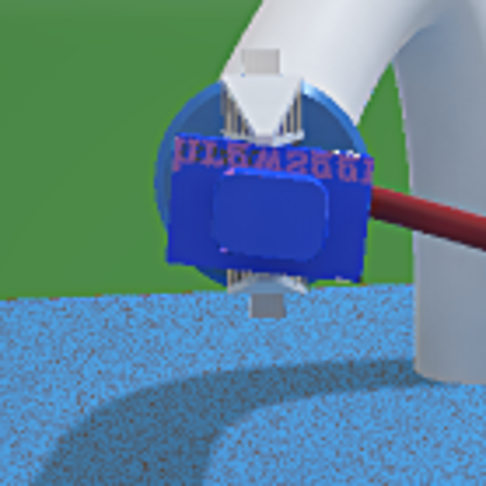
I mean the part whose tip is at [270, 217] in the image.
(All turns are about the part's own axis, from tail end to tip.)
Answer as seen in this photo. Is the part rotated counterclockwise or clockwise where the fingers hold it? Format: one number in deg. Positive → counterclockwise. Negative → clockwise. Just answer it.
-6

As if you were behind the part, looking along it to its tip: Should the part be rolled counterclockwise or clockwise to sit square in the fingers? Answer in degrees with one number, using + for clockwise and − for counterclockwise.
6

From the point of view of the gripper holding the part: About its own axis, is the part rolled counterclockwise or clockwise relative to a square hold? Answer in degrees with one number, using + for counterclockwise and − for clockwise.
6
